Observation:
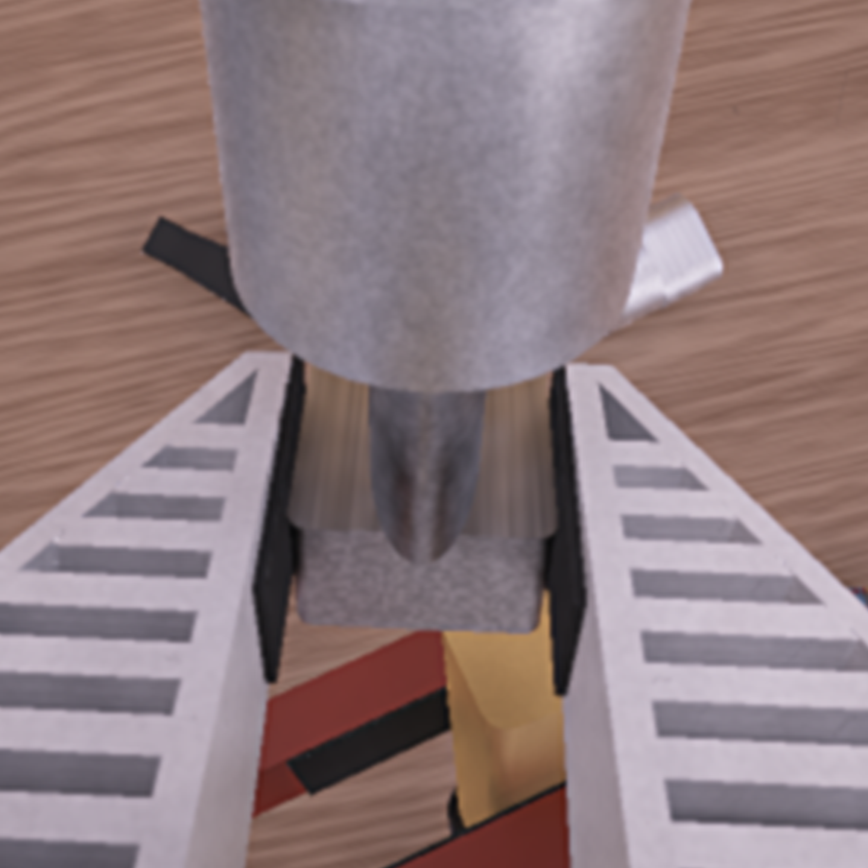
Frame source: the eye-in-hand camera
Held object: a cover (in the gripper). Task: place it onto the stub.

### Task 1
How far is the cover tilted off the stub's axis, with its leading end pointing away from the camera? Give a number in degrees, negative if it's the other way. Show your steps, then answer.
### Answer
Leading end at (421, 533)
50 mm back along its center line: (440, 52)
If it were straight, that would be at (371, 73)
The difference has a component of 20.7 px away from the camera
At about 8.17 px/mm, that's 20.7 / 8.17 = 2.5 mm
Its tail end leans asin(2.5 / 50) = 3° that way, so its leading end points toward the camera
Answer: -3

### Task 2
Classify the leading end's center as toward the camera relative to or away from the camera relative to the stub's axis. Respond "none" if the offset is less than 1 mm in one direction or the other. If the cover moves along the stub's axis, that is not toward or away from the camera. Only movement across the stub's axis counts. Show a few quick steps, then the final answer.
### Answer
Leading end at (421, 533), stub at (531, 643)
Gap along the axis ≈ 29.2 mm
Pushed straight on, it lands at (437, 681)
Its miss has a component of 34.4 px toward the camera
Scale that way ≈ 7.75 px/mm
Offset = 34.4 / 7.75 = 4.4 mm
Answer: toward

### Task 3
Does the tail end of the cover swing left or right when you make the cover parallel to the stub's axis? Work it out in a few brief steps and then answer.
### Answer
Leading end at (421, 533)
50 mm back along its center line: (440, 52)
If it were straight, that would be at (371, 73)
The difference has a component of 68.8 px right
At about 15.54 px/mm, that's 68.8 / 15.54 = 4.4 mm
Its tail end leans asin(4.4 / 50) = 5° that way, so its leading end points left
Answer: left

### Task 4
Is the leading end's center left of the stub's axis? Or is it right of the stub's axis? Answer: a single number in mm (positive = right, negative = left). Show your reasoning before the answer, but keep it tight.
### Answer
Leading end at (421, 533), stub at (531, 643)
Gap along the axis ≈ 29.2 mm
Pushed straight on, it lands at (437, 681)
Its miss has a component of 94.9 px left
Scale that way ≈ 8.57 px/mm
Offset = 94.9 / 8.57 = 11.1 mm
Answer: -11.1

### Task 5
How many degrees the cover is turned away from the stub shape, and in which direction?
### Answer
23° clockwise

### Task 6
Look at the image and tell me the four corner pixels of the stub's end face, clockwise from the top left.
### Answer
(433, 610), (564, 560), (635, 680), (492, 737)

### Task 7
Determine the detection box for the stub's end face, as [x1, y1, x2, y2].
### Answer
[433, 560, 635, 737]

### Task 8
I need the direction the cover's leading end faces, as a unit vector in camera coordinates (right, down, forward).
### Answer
[-0.02, 0.73, 0.69]

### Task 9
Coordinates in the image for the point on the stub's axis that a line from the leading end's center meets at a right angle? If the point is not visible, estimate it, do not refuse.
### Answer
(533, 492)
